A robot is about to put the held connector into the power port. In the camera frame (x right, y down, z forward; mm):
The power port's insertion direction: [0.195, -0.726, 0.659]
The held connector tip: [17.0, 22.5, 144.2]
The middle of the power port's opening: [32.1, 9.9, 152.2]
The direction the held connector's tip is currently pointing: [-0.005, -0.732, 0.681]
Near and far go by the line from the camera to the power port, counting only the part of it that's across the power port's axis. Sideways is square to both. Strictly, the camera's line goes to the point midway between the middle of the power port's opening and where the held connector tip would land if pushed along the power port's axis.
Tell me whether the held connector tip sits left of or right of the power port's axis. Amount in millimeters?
left, 12.1 mm
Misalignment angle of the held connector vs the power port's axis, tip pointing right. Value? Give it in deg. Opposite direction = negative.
-11.5
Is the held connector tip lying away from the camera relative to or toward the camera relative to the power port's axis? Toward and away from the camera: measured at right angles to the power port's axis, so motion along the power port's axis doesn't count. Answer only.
away
